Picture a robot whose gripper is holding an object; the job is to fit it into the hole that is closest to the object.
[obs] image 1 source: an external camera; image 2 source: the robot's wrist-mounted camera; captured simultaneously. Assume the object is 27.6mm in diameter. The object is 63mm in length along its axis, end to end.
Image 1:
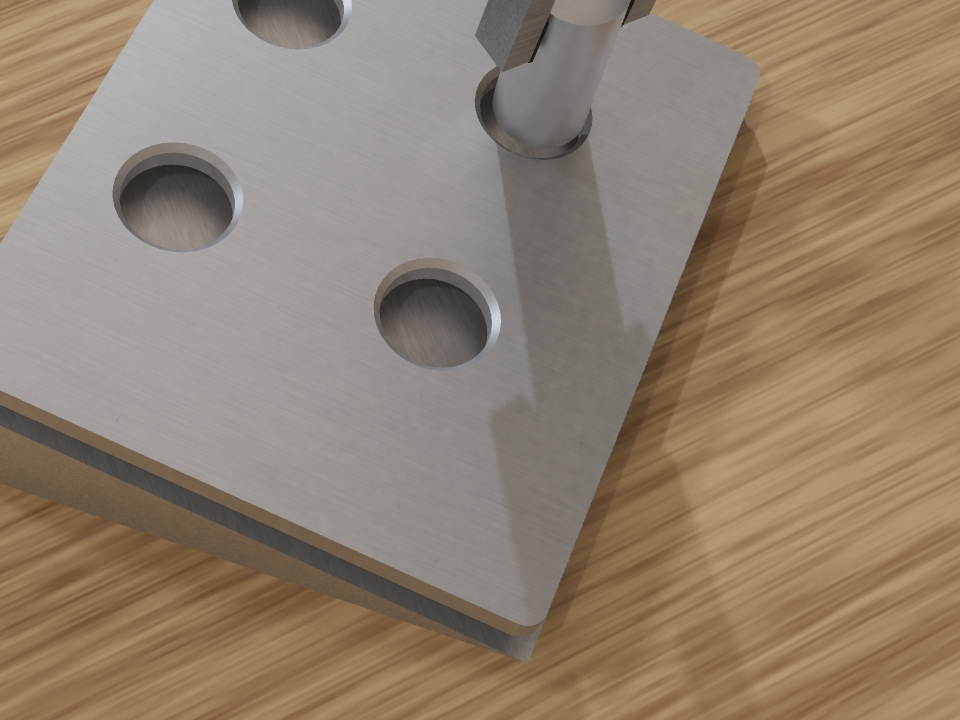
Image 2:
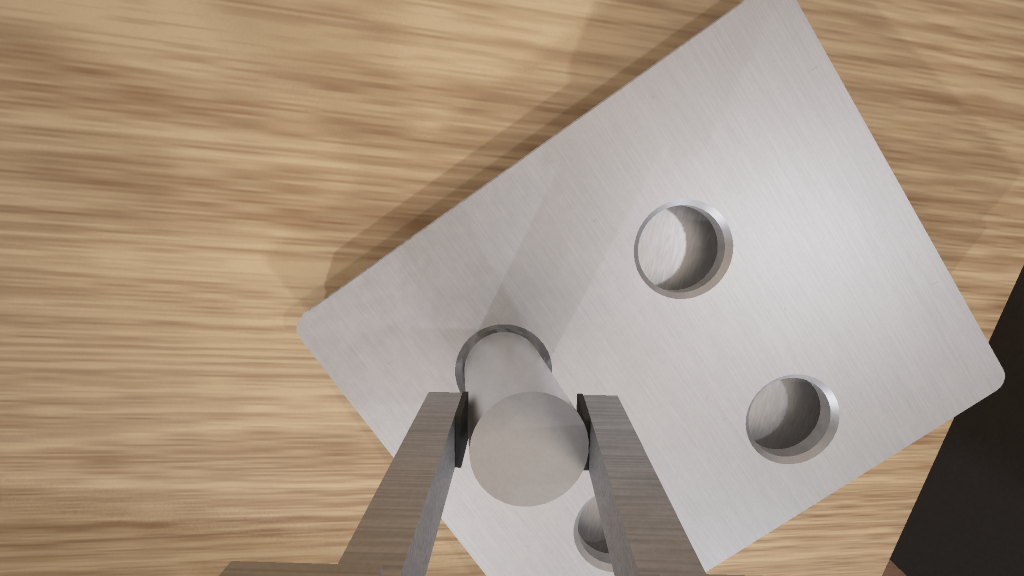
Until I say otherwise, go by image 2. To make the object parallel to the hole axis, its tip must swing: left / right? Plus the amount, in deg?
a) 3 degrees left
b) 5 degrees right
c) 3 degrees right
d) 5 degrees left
b
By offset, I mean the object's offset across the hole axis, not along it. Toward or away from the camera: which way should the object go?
Away from the camera
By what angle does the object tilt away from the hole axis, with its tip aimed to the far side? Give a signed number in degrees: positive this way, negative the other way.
1
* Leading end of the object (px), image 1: (539, 107)
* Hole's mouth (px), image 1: (533, 109)
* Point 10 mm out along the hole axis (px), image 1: (542, 89)
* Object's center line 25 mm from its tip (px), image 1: (555, 59)
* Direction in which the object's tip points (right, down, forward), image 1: [-0.15, 0.41, 0.90]
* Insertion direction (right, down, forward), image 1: [-0.21, 0.47, 0.86]
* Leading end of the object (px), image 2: (503, 370)
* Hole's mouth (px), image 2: (503, 371)
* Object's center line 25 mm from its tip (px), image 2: (511, 393)
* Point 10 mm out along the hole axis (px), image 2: (503, 381)
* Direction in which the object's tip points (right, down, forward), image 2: [-0.11, -0.12, 0.99]
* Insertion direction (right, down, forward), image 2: [-0.02, -0.14, 0.99]
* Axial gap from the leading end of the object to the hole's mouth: 3.1 mm
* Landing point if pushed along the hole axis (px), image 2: (503, 367)
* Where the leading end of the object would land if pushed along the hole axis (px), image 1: (537, 113)
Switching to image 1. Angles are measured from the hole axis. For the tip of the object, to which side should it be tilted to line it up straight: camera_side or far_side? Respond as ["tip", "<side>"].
["tip", "camera_side"]
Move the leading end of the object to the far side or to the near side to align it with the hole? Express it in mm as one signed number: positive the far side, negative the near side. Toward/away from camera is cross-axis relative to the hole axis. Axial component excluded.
0.9
